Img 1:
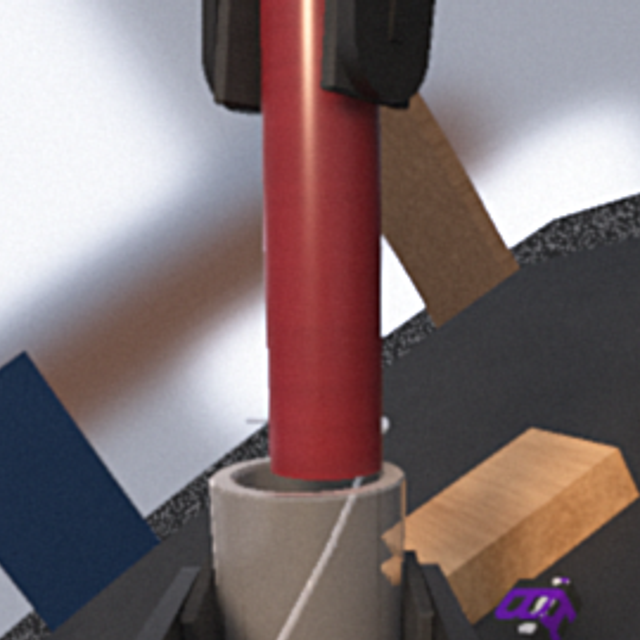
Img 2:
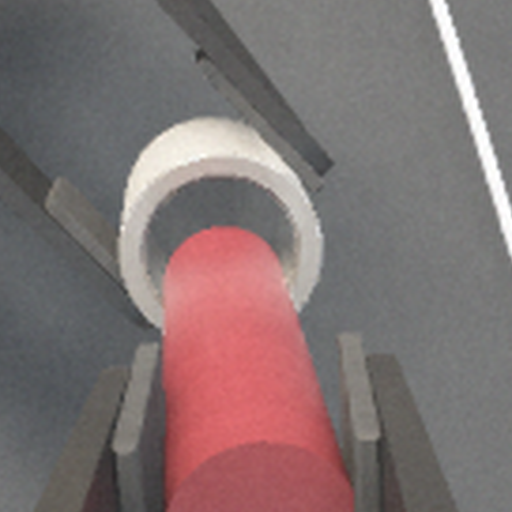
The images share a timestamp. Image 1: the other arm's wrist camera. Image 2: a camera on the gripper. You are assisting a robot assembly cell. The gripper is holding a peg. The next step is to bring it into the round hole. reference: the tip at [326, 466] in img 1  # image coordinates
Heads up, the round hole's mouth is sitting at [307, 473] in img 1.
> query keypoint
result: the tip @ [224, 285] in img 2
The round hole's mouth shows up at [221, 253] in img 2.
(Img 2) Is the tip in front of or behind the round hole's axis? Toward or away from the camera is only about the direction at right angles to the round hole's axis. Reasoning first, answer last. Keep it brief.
Img 2: tip at [224, 285], round hole at [221, 253]
Img 1: tip at [326, 466], round hole at [307, 473]
Let g be the gap along the axis, d the offset away from img 2's camera, and s the offset to the right in img 2
s ≈ -0.3 mm
In img 2 it looks 4.5 mm out along the axis: 0.26 g + 0.97 d = 4.5
In img 1 it looks 1.0 mm out along the axis: 0.97 g + 0.18 d + 0.13 s = 1.0
Solving: g = 0.2 mm, d = 4.6 mm
Final answer: Behind
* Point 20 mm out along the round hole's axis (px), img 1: [304, 336]
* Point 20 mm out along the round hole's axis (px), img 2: [227, 294]
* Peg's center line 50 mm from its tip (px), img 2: [245, 419]
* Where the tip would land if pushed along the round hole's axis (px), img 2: [223, 285]
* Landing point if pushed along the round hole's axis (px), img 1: [326, 467]
